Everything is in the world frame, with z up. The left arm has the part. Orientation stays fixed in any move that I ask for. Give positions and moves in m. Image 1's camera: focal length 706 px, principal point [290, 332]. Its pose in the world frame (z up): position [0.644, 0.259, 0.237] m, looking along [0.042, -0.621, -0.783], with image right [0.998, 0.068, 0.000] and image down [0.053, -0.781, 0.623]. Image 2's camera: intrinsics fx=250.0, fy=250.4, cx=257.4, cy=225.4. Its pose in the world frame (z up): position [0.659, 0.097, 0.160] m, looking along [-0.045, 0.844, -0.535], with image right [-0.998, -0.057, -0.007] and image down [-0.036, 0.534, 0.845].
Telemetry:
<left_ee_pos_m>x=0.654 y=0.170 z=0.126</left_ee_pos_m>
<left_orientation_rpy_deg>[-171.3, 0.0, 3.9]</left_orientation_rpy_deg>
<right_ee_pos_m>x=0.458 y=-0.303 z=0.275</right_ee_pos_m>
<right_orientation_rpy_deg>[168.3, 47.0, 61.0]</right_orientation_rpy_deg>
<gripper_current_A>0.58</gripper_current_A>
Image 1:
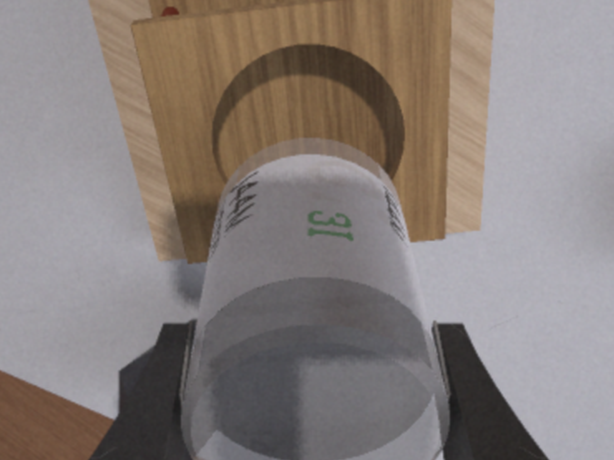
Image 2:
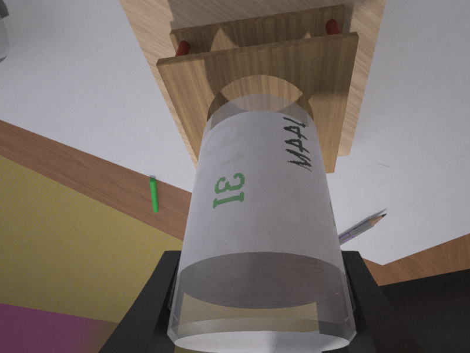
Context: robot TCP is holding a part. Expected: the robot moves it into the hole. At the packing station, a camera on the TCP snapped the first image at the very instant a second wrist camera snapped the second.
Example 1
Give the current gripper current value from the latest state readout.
0.58 A
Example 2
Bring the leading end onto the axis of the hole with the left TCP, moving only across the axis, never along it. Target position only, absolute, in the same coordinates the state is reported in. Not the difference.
x=0.653 y=0.180 z=0.126
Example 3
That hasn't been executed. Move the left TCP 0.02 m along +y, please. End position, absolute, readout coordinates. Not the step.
x=0.654 y=0.190 z=0.126
